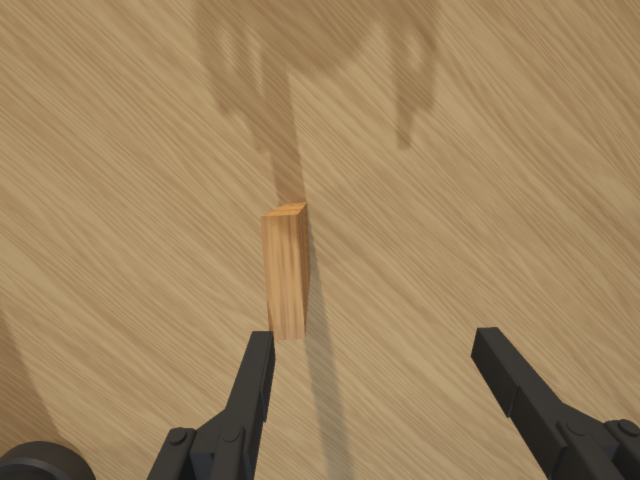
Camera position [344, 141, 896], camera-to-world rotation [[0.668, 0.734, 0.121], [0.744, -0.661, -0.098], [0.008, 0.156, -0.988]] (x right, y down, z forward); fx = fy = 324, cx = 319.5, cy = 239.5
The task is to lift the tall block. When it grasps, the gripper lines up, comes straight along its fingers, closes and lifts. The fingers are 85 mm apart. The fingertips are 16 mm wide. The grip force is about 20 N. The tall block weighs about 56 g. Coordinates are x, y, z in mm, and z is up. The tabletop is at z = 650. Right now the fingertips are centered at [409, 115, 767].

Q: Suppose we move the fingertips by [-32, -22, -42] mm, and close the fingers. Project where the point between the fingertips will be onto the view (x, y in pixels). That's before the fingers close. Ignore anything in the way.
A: [291, 293]

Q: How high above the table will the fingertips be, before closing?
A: 75 mm

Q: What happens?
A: It's held firmly, and lifts cleanly.

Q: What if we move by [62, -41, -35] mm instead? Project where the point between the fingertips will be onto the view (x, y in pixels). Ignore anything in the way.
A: [379, 435]

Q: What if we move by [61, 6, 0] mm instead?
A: [472, 429]

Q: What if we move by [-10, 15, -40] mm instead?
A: [371, 278]
